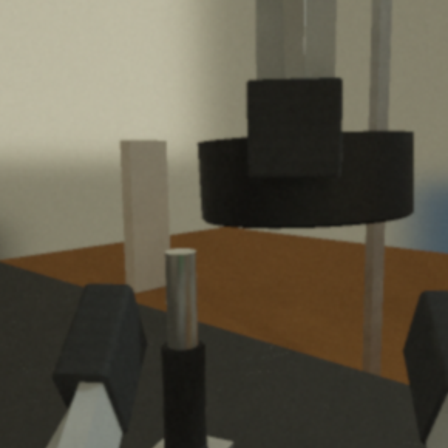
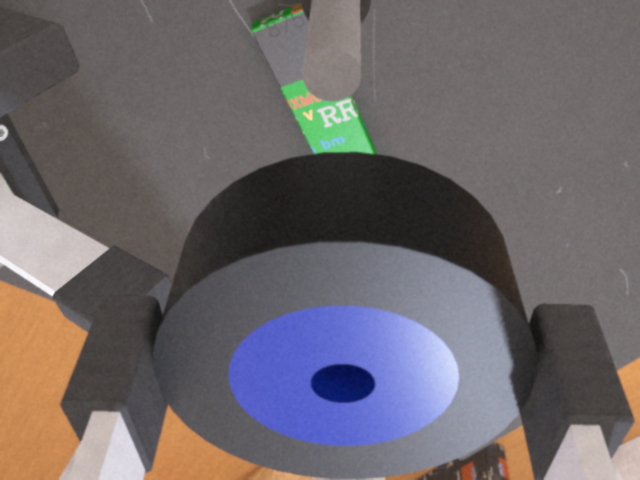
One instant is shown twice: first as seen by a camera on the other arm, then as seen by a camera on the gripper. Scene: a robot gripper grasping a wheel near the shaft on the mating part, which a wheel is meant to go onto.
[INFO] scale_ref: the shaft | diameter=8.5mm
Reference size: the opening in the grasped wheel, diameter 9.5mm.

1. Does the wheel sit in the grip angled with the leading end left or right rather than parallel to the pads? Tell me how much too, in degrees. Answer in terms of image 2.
0 degrees
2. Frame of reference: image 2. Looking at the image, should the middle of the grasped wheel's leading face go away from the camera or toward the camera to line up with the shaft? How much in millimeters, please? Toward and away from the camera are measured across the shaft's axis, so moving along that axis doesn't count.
Toward, 34 mm
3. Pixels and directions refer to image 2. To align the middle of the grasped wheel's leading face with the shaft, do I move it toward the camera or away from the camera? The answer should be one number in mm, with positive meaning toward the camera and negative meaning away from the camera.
34
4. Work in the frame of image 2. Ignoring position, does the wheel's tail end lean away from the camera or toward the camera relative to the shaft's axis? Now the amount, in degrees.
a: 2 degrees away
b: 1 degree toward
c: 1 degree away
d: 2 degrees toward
d
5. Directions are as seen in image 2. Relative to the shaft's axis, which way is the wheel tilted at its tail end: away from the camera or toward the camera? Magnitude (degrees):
Toward, 2 degrees
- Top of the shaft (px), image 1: (180, 251)
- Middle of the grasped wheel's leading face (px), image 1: (305, 215)
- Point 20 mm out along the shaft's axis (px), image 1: (178, 177)
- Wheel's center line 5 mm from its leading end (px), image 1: (305, 196)
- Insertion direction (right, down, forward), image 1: [0.01, 0.99, 0.15]
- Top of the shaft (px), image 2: (331, 75)
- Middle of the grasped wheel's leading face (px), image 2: (343, 285)
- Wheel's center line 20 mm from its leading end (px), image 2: (342, 383)
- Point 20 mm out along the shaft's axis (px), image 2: (327, 156)
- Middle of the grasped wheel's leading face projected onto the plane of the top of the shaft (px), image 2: (344, 245)
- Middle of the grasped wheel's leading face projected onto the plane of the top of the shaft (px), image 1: (305, 252)
